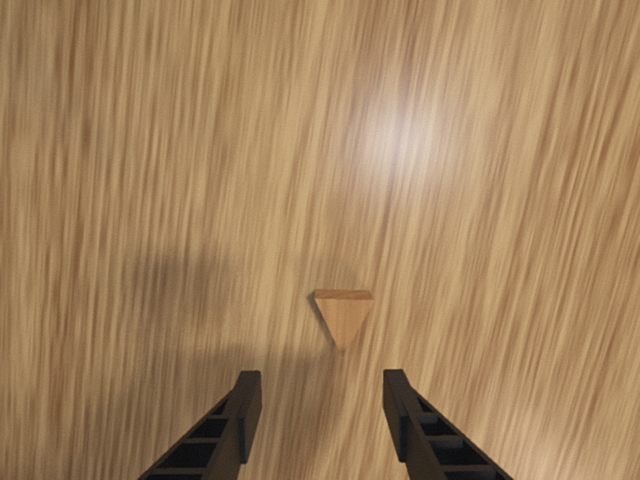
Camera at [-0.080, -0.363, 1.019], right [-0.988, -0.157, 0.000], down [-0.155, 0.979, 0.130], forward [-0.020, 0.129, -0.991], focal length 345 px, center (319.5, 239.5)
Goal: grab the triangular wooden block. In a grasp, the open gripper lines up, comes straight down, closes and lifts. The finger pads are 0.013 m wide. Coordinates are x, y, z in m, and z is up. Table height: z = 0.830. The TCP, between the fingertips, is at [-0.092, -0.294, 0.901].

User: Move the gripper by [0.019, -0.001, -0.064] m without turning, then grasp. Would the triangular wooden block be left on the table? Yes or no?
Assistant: Yes

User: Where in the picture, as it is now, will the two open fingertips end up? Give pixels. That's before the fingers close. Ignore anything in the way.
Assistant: [247, 316] and [327, 315]
